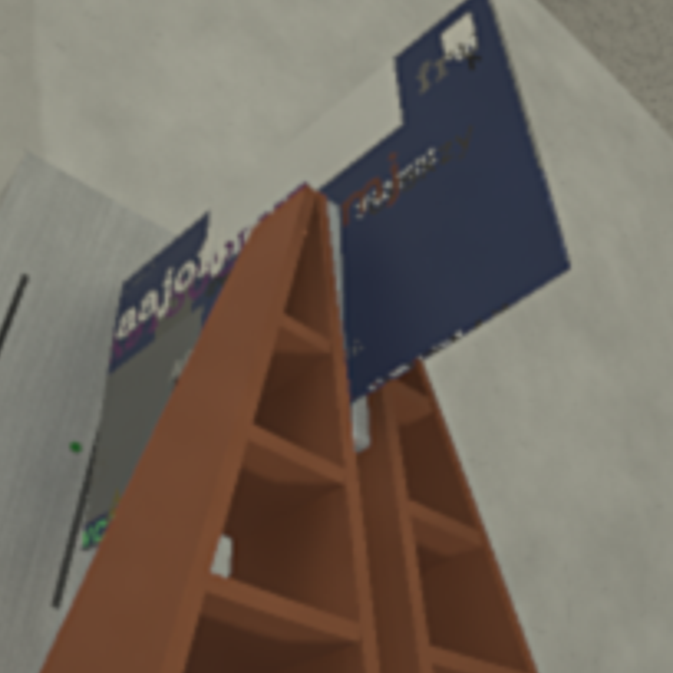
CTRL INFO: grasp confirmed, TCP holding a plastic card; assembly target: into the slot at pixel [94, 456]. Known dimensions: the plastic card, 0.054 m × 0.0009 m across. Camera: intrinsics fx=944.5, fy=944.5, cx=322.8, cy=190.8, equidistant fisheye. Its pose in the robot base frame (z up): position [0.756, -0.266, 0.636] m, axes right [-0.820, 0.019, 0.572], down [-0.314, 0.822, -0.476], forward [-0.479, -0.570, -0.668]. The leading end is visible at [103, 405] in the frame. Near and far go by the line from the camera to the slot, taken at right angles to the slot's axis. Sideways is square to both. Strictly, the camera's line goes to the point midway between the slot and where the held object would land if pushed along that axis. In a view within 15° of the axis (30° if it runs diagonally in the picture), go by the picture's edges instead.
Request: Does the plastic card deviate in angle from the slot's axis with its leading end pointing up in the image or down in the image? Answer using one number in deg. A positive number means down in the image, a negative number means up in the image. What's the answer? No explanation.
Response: -5
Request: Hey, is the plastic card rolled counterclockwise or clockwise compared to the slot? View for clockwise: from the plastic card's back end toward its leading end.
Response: Counterclockwise
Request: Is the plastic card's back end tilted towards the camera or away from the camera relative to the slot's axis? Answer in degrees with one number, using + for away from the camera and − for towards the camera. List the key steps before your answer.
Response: If it were straight, the plastic card would be seen about 36° from end-on
It's seen about 43° from end-on
Its back end leans 43 - 36 = 7° away from the camera, so its leading end points towards the camera
=> 7
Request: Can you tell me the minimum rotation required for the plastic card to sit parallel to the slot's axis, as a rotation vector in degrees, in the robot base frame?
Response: [-2, 8, 1]
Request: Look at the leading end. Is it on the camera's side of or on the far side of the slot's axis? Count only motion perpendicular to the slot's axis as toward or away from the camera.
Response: Far side
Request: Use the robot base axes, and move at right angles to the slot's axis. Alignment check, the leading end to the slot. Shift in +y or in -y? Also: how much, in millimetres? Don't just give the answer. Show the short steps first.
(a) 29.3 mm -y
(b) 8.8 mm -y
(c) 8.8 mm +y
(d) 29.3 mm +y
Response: Move down in the image ≈ 5.1 mm, along [-0.78, 0.63, 0.06]
Move away from the camera ≈ -7.3 mm, along [-0.63, -0.77, -0.12]
y: 5.1 × 0.63 + -7.3 × -0.77 = 8.8 mm
=> c
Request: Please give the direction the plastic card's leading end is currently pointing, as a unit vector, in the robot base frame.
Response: [0.17, 0.16, -0.97]
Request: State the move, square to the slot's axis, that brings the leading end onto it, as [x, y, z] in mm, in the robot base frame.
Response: [0.7, 8.8, 1.2]
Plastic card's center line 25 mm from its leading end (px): [196, 338]
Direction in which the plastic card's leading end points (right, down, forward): [-0.70, 0.54, 0.47]
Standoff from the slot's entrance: 1.6 mm
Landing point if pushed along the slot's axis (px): [99, 409]
